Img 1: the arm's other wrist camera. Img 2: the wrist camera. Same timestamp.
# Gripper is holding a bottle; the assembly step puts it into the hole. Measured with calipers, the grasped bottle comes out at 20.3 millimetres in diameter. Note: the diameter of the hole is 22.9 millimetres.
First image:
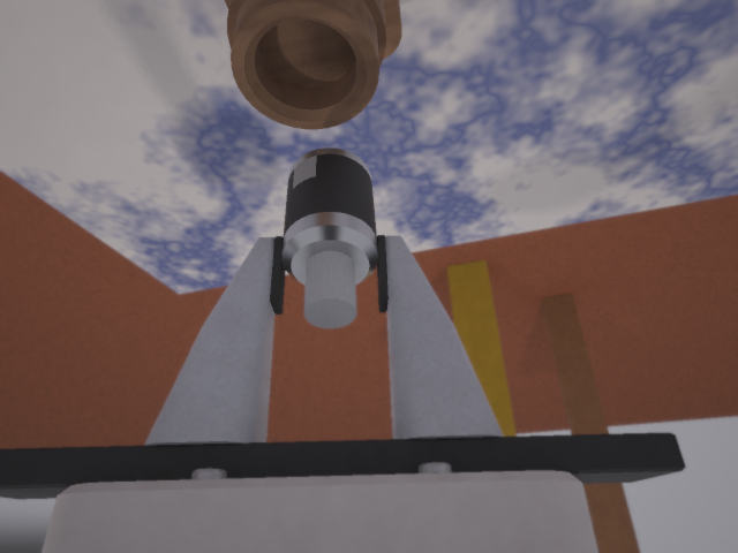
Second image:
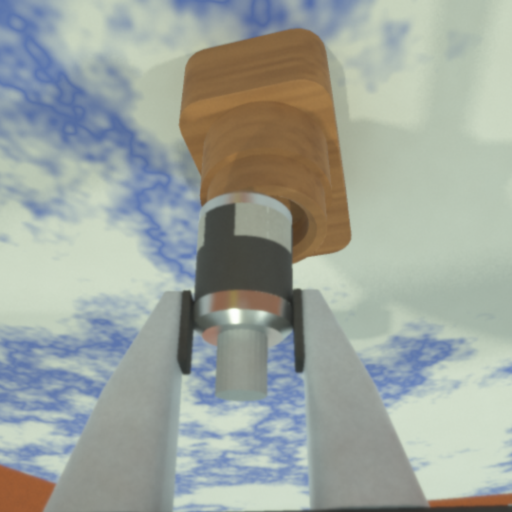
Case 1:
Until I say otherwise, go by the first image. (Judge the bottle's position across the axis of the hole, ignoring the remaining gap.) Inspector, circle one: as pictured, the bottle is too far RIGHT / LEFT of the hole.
Right
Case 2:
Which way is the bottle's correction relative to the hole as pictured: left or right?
Left
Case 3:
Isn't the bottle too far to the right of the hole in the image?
Yes
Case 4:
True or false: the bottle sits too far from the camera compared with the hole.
True
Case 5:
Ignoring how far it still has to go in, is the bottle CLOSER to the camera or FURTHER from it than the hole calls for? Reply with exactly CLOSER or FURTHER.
FURTHER
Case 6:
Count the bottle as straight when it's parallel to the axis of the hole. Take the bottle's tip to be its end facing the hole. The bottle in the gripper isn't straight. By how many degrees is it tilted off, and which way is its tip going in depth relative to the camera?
10°, tip away from the camera
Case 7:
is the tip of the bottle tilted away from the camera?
yes
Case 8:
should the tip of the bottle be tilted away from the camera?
no
